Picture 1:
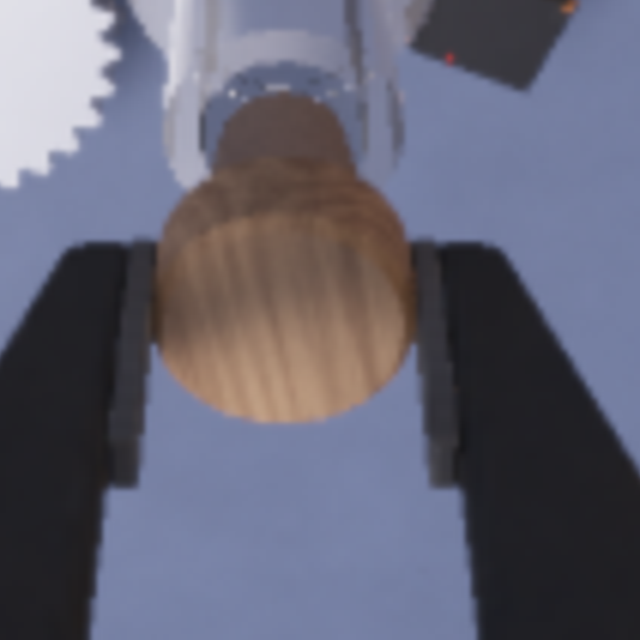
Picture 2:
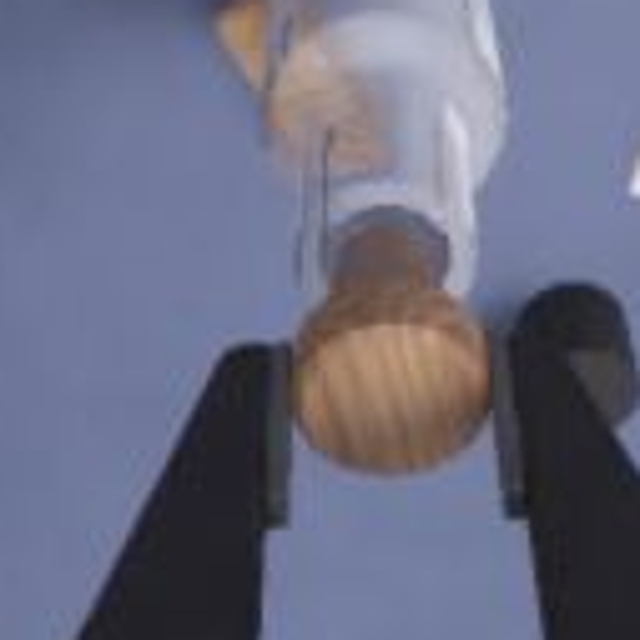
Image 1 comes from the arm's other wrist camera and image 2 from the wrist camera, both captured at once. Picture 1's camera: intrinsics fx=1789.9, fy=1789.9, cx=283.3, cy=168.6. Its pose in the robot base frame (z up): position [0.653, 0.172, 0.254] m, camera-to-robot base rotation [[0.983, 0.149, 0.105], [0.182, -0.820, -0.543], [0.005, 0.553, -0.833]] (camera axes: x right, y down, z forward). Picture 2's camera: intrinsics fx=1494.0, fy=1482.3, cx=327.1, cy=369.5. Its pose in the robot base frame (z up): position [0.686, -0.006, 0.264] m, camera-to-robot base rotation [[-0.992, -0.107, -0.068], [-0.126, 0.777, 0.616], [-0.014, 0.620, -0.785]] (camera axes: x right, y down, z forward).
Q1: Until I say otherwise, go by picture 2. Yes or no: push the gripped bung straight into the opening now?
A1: Yes. It's lined up and straight, so slide it straight in.
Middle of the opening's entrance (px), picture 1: [283, 135]
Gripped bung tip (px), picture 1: [283, 146]
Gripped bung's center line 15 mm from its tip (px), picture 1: [283, 246]
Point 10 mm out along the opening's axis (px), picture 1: [284, 199]
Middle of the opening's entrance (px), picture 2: [385, 259]
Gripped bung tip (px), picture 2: [385, 264]
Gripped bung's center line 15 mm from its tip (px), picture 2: [388, 344]
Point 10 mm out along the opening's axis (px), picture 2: [387, 310]
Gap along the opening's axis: 1 mm
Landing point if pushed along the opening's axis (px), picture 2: [385, 257]
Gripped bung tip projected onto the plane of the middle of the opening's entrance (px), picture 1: [283, 138]
